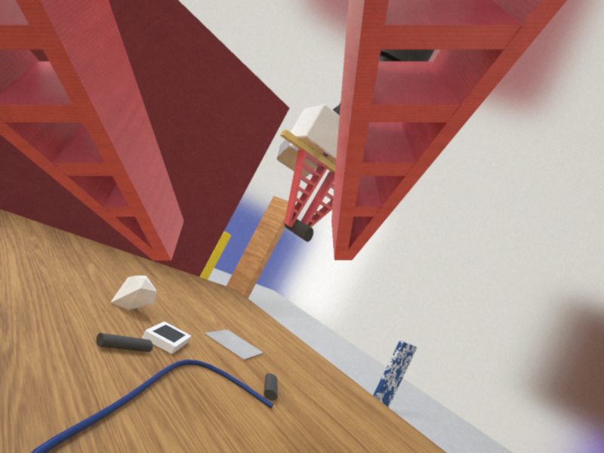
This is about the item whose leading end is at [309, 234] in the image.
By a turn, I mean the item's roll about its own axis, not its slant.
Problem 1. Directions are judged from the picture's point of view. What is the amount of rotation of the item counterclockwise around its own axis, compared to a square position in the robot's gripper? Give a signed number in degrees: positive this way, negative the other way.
19
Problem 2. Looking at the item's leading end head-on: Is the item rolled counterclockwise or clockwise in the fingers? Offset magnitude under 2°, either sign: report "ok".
counterclockwise
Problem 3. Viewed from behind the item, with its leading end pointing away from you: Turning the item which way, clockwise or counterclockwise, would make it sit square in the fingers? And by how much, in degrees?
19° counterclockwise
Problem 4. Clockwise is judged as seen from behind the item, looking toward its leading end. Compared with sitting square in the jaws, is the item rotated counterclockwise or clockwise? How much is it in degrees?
19° clockwise
